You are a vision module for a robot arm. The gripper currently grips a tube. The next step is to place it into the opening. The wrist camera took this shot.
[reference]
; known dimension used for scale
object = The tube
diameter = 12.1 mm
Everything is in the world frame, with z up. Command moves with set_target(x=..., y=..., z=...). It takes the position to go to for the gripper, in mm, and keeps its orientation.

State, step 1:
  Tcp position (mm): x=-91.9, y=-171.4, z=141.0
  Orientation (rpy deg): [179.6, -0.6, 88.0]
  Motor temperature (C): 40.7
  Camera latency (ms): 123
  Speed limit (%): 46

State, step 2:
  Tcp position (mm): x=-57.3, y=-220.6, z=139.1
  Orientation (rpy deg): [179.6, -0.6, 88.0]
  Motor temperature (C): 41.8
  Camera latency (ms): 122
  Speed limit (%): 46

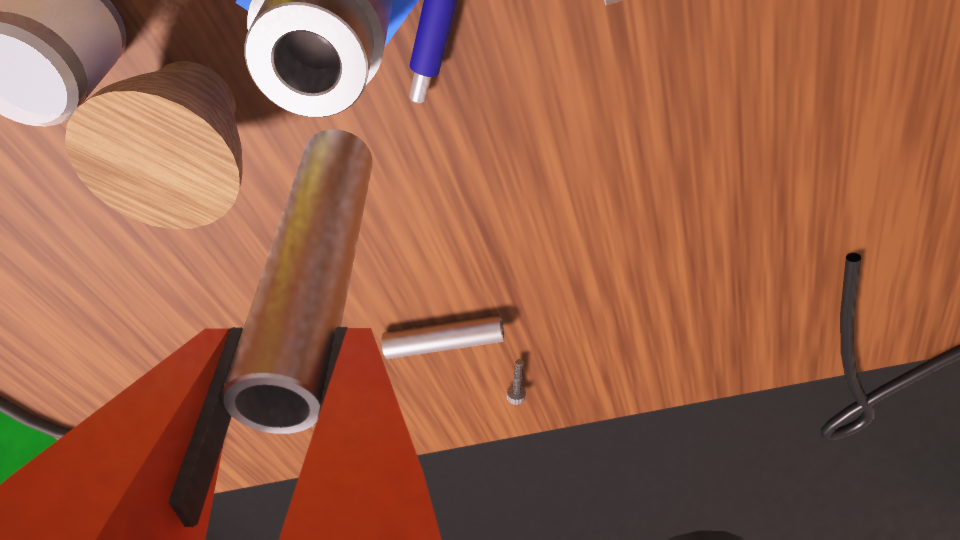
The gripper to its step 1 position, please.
set_target(x=-91.9, y=-171.4, z=141.0)

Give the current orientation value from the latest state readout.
[179.6, -0.6, 88.0]

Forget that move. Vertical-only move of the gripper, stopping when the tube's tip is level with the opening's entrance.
set_target(x=-57.3, y=-220.6, z=120.2)
